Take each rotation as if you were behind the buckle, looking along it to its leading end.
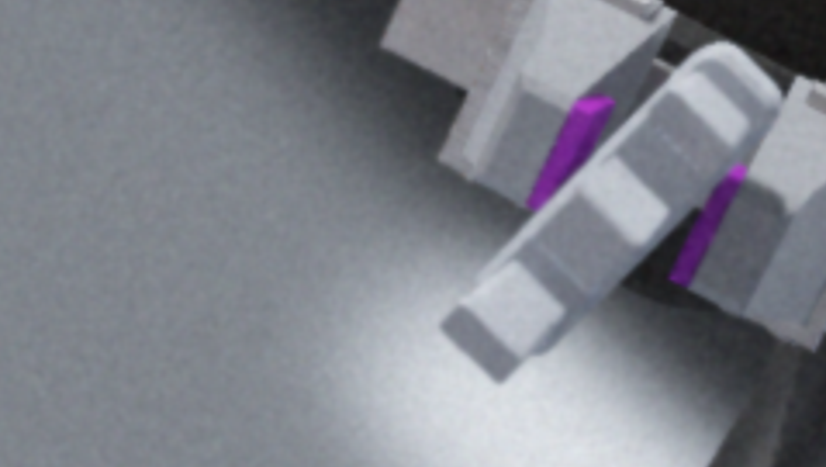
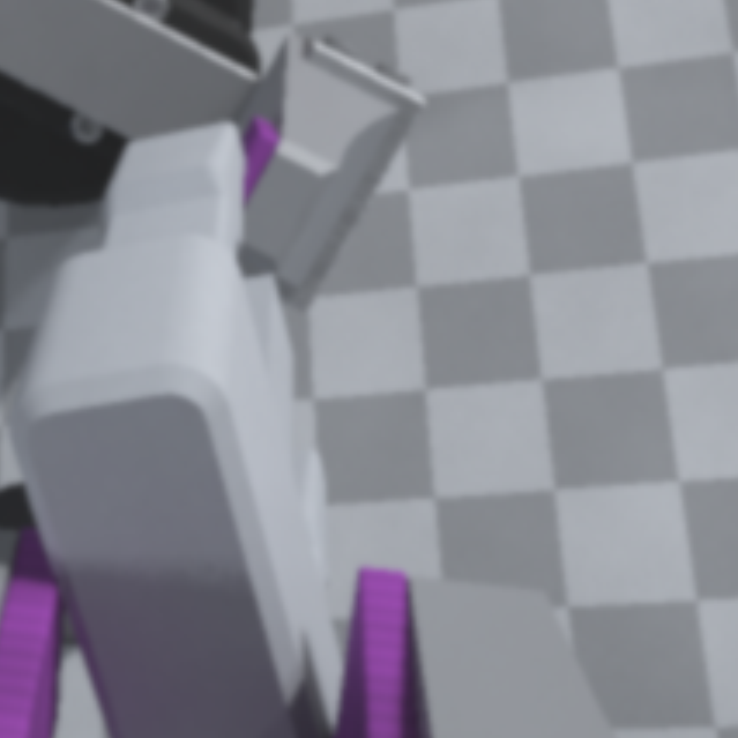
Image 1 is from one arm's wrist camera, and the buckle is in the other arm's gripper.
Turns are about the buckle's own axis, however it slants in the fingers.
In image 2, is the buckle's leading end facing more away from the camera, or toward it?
Away
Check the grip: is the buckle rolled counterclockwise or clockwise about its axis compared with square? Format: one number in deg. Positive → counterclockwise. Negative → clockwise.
18.0
